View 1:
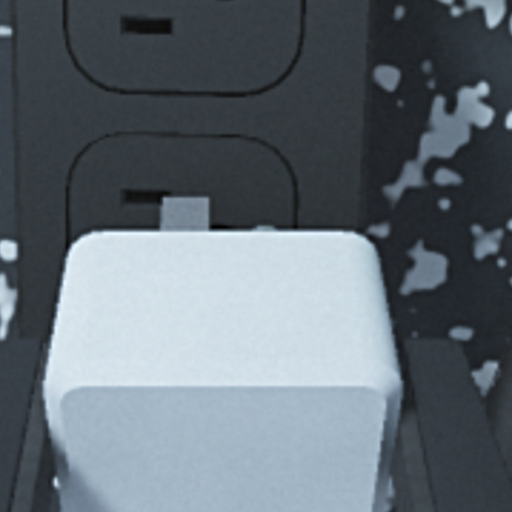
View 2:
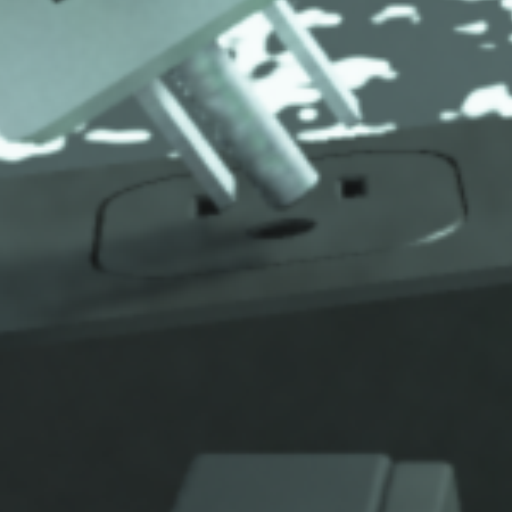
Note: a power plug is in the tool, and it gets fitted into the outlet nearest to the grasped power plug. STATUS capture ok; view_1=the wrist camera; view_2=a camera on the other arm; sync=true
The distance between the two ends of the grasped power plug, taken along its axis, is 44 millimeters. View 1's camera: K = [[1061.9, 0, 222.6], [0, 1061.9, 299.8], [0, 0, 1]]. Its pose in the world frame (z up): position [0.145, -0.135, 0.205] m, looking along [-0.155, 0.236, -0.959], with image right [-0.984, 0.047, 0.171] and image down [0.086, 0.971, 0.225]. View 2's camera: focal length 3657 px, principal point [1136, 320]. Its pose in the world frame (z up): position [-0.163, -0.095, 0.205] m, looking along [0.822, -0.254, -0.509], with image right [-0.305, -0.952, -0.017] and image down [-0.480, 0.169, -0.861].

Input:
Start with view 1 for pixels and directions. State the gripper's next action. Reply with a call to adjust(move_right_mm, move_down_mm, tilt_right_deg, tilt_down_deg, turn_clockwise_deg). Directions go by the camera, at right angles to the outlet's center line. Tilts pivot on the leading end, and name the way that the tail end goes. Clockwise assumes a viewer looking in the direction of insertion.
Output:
adjust(-6.4, 1.6, -2, -27, 1)
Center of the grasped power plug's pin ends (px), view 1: [223, 237]
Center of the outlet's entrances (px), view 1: [181, 242]
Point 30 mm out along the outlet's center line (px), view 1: [159, 285]
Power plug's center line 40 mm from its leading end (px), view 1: [223, 446]
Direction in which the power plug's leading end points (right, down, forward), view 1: [0.00, -0.64, 0.77]
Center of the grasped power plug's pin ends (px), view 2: [293, 175]
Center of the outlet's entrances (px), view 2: [280, 210]
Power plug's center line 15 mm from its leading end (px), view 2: [189, 34]
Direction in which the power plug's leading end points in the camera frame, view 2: [0.48, 0.77, 0.42]
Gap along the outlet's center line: 5 mm
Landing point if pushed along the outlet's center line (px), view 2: [301, 227]
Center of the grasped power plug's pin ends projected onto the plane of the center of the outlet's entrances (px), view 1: [224, 231]

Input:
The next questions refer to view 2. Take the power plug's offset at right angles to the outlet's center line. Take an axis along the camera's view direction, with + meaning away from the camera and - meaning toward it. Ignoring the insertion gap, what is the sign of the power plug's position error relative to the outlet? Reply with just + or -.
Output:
-

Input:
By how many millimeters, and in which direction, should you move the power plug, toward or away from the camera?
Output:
6 mm away from the camera
